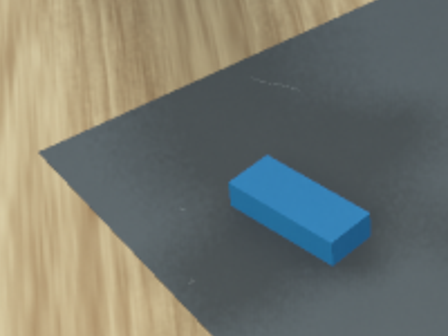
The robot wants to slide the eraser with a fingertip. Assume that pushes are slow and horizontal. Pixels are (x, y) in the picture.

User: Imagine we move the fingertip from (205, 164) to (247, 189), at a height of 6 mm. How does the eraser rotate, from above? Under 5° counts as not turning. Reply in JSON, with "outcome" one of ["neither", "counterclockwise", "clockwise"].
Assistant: {"outcome": "neither"}
